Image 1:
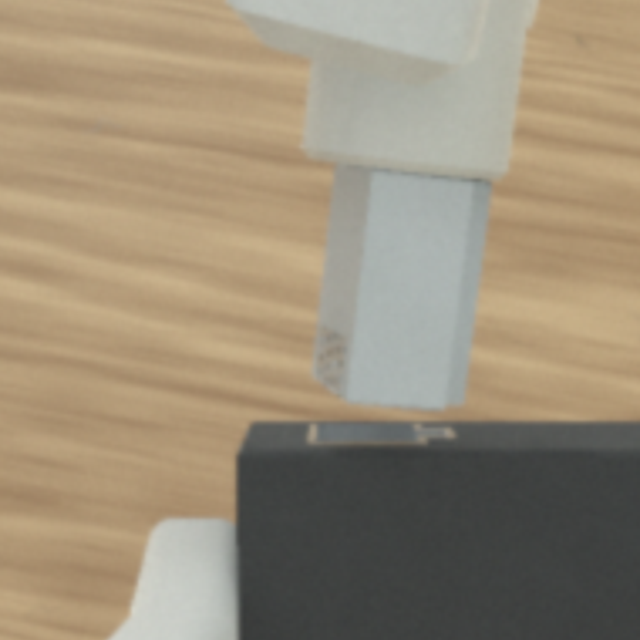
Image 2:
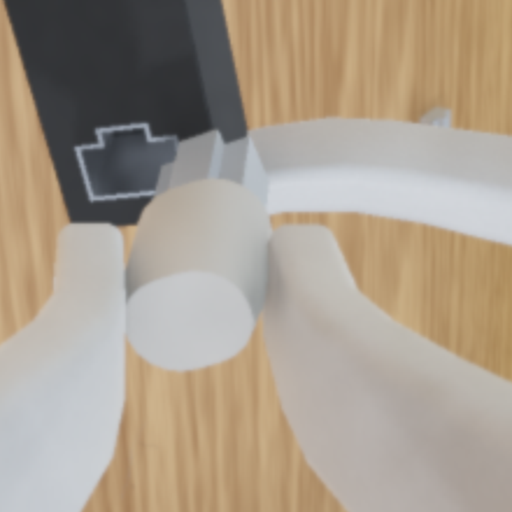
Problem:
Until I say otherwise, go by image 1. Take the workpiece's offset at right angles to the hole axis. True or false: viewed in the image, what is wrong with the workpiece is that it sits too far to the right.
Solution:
True

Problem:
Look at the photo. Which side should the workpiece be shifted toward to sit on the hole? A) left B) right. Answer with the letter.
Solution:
A

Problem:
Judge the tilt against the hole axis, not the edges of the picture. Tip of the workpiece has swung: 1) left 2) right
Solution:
1

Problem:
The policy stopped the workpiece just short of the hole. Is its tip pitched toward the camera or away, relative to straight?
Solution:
Its tip is pitched away from the camera.

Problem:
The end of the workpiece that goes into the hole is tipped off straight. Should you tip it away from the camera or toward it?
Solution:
toward

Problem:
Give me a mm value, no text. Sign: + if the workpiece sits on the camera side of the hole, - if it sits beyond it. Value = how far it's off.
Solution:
11.4

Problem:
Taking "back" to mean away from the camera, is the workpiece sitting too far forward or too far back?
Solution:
too far forward

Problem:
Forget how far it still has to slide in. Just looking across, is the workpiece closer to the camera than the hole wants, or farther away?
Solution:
closer
